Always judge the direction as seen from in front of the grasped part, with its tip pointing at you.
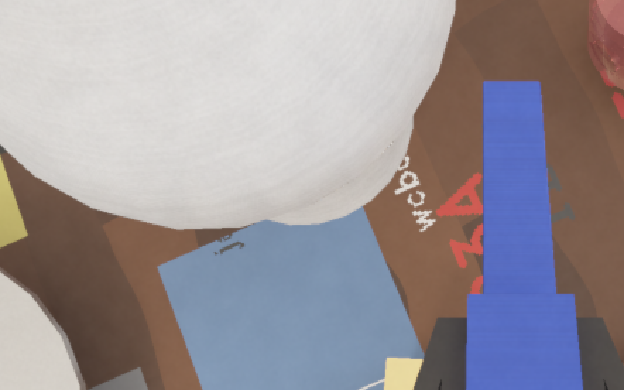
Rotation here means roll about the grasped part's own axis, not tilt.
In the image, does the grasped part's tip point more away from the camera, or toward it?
Away
